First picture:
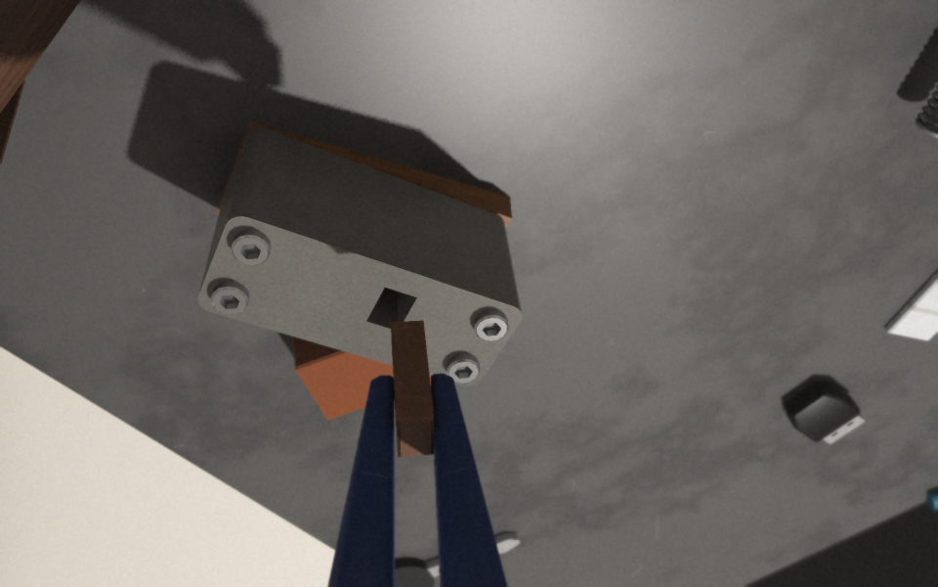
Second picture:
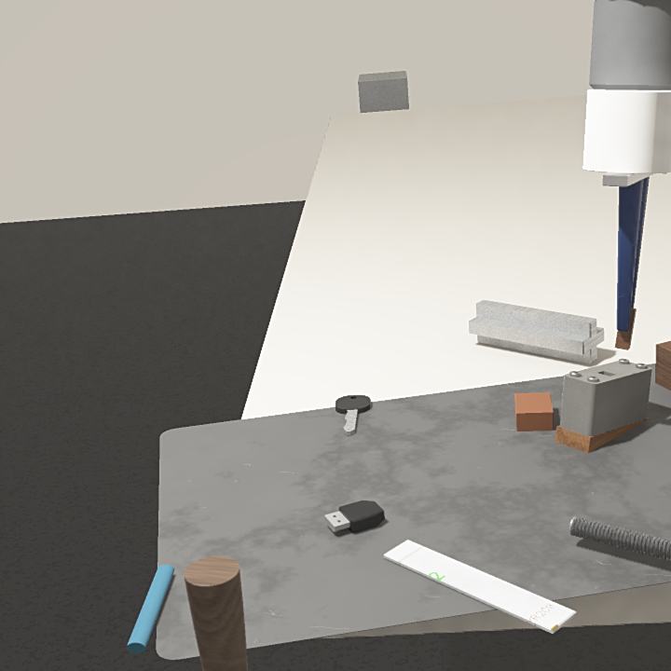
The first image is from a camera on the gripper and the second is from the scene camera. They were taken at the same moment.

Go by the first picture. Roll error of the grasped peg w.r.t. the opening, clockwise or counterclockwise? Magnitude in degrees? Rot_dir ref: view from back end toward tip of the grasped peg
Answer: Counterclockwise, 25°

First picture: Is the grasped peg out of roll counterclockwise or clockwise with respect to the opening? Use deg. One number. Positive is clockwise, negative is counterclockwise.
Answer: -25

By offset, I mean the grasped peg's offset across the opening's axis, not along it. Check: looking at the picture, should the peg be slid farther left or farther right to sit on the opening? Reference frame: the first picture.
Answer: Farther left

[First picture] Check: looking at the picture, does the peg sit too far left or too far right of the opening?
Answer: Too far right

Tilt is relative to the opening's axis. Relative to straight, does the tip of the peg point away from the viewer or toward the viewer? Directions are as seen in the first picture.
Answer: away

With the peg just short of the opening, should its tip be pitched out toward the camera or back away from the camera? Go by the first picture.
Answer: Out toward the camera

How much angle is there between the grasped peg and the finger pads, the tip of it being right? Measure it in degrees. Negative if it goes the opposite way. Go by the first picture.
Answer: -2

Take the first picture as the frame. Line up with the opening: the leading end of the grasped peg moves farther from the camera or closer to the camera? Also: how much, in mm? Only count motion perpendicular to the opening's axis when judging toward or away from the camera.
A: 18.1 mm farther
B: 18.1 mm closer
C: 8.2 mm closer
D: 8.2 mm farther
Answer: D

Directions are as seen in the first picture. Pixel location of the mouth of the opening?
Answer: [391, 309]

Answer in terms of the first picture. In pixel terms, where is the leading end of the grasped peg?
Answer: [407, 338]

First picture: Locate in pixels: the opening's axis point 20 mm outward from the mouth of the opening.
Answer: [392, 382]

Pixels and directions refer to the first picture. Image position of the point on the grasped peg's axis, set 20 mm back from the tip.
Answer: [413, 417]

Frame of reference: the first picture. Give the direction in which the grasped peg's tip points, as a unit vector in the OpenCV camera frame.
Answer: [-0.11, -0.58, 0.81]

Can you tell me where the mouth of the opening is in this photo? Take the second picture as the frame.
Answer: [606, 373]

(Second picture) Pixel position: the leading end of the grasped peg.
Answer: [622, 348]

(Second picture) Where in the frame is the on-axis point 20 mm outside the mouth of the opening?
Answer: [609, 341]

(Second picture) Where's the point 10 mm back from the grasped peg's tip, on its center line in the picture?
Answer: [625, 332]

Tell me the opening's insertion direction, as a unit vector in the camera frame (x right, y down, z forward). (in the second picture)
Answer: [-0.03, 0.97, 0.25]

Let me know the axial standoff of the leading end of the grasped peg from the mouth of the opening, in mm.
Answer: 17.6 mm

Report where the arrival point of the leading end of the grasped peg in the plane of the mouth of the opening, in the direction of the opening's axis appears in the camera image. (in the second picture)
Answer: [619, 376]

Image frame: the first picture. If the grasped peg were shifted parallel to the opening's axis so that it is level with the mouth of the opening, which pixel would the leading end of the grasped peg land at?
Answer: [405, 276]

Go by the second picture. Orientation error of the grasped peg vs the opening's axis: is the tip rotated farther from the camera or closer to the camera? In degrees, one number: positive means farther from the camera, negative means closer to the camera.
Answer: 2
